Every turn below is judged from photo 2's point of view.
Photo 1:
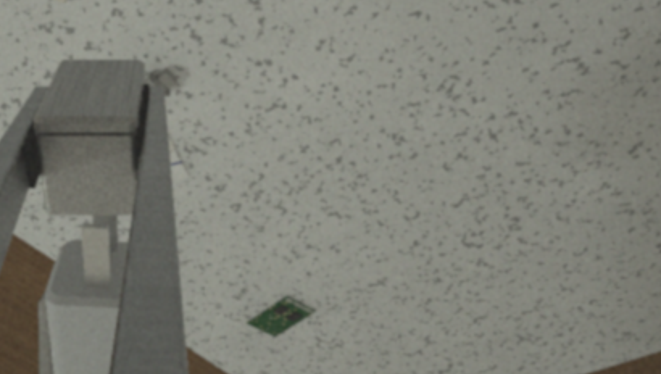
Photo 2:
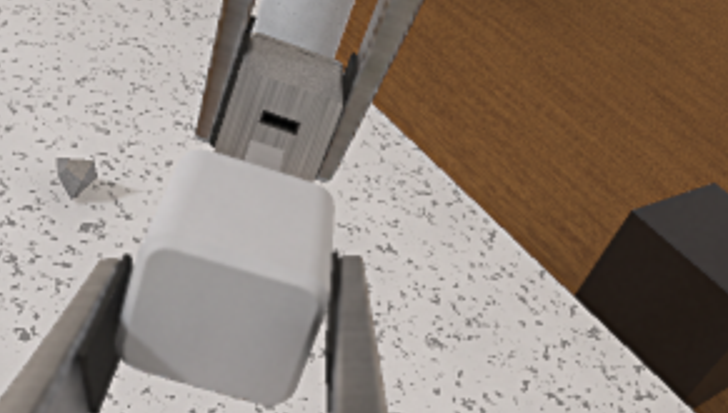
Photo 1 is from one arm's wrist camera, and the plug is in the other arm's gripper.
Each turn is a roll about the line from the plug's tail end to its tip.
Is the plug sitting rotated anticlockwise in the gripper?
no
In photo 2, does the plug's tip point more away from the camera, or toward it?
away
